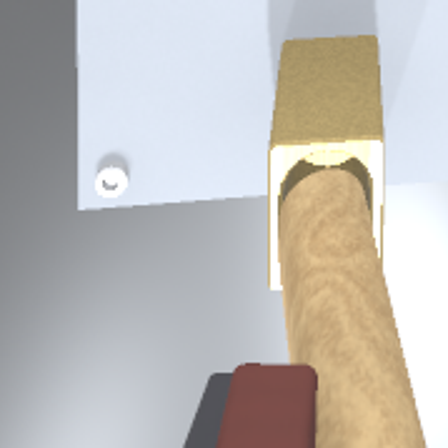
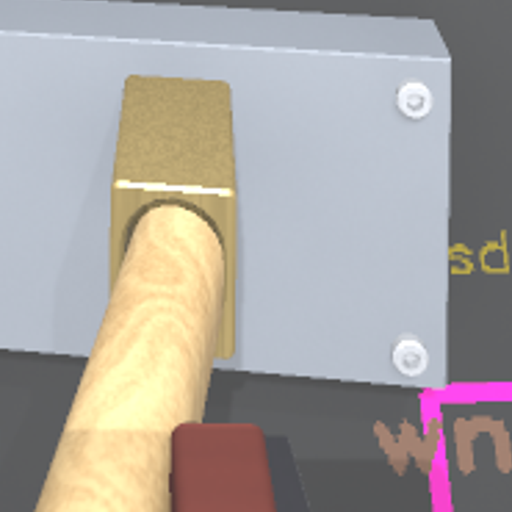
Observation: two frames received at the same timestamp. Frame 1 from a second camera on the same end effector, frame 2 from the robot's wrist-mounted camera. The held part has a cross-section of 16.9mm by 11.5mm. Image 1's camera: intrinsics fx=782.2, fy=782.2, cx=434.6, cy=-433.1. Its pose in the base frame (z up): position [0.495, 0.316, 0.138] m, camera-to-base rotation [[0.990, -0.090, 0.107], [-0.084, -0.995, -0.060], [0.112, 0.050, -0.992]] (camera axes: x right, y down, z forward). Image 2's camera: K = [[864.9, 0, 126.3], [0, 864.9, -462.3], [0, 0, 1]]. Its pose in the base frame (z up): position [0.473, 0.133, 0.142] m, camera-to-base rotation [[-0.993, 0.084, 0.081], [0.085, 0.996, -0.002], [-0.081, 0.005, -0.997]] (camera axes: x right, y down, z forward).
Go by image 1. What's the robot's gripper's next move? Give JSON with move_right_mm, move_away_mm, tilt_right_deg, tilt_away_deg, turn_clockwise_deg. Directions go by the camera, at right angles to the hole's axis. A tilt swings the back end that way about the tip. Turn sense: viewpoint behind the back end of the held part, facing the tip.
{"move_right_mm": 0.5, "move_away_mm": -0.6, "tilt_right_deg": -11, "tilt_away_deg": -2, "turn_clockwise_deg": -1}

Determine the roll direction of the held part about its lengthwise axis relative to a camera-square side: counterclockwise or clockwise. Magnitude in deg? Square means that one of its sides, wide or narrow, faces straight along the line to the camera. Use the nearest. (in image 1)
11° clockwise
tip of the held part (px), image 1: (321, 228)
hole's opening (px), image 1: (326, 215)
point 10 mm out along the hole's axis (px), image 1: (324, 285)
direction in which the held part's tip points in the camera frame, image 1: [-0.30, -0.09, 0.95]
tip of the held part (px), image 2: (176, 277)
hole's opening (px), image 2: (172, 272)
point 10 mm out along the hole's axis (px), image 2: (169, 348)
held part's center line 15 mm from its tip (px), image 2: (146, 389)
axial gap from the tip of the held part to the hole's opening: 1 mm
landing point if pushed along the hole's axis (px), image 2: (176, 268)
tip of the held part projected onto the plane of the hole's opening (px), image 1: (322, 219)
